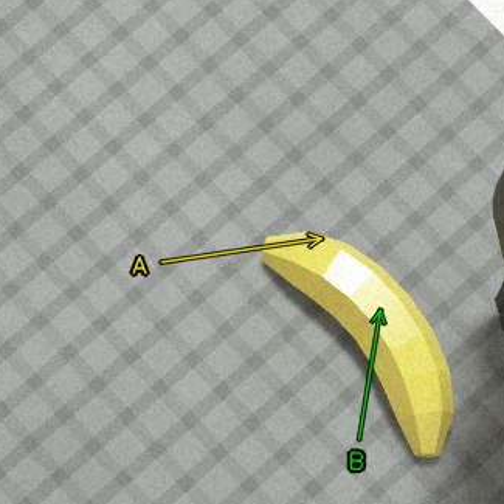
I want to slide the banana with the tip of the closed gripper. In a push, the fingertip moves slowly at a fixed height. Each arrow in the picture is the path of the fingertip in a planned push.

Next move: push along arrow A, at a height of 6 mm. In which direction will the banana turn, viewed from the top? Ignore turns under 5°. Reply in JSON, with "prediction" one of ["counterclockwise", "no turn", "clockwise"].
{"prediction": "clockwise"}
